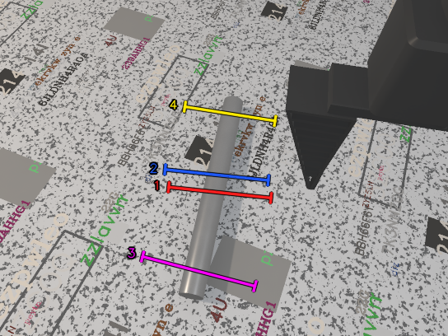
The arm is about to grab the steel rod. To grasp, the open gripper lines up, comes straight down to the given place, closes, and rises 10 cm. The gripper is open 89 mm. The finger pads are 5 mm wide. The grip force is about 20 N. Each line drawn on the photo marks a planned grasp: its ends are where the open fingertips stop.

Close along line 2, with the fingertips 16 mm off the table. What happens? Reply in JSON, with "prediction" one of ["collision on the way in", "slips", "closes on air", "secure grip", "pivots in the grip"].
{"prediction": "slips"}
